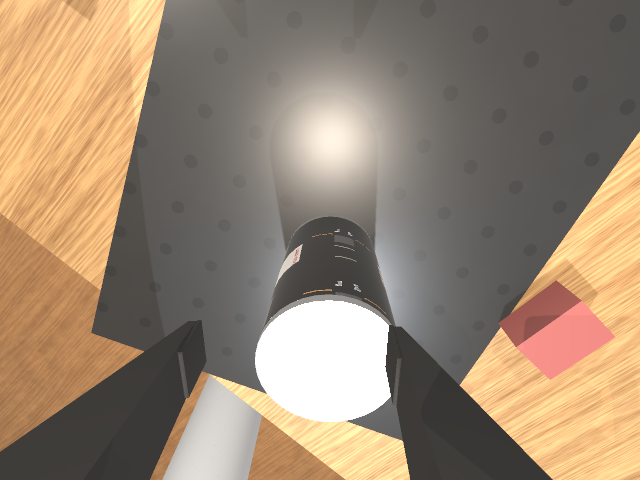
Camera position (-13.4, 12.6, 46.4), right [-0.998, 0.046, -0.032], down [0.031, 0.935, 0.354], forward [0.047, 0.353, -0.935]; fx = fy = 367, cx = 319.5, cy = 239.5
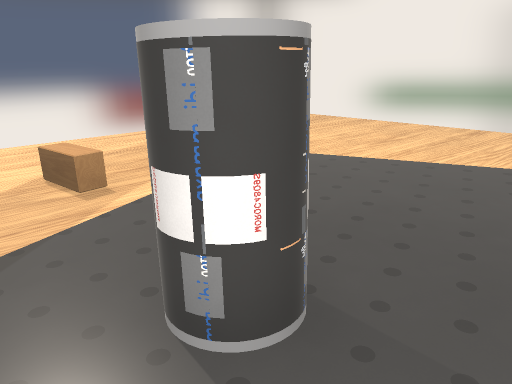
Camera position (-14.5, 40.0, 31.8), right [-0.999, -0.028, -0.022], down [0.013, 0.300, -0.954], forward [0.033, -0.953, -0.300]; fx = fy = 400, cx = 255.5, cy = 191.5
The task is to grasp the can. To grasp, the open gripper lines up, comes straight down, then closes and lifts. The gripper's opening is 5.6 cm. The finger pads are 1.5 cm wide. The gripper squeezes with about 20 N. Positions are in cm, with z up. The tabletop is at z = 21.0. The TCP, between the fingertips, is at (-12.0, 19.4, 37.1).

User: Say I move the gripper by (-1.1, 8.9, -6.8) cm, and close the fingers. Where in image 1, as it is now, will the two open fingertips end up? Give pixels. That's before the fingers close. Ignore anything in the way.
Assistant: (287, 398) and (387, 402)

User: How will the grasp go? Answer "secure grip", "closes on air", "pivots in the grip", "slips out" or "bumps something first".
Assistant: closes on air

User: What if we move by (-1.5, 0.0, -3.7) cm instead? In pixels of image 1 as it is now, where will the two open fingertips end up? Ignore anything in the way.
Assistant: (271, 283) and (411, 287)

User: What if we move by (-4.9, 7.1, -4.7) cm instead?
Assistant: (356, 403) and (471, 406)

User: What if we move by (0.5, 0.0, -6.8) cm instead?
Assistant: (241, 254) and (357, 257)

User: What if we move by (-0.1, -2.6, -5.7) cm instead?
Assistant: (240, 209) and (371, 211)

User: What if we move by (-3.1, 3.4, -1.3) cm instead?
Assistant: (313, 393) and (465, 398)

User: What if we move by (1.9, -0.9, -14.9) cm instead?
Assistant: (246, 196) and (328, 197)

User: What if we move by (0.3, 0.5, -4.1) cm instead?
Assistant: (232, 290) and (366, 293)

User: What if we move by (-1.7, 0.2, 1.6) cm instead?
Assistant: (250, 384) and (462, 390)
